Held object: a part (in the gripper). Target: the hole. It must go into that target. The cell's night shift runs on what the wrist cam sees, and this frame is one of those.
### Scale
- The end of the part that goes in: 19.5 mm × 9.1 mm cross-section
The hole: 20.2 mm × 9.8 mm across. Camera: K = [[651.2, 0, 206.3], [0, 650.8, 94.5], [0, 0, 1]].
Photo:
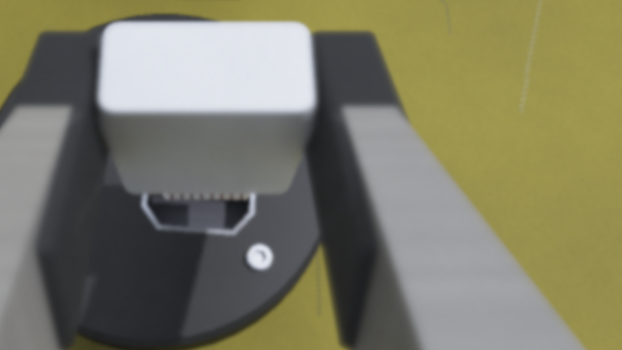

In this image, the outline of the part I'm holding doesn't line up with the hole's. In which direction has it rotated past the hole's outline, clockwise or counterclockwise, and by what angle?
Counterclockwise, 4°.
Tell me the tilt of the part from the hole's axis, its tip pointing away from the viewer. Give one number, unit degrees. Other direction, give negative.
4
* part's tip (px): (206, 174)
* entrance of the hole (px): (198, 203)
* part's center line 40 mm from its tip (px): (206, 74)
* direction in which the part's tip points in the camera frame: [0.00, 0.41, 0.91]
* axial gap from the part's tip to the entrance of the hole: 15.1 mm
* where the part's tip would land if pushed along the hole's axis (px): (206, 202)
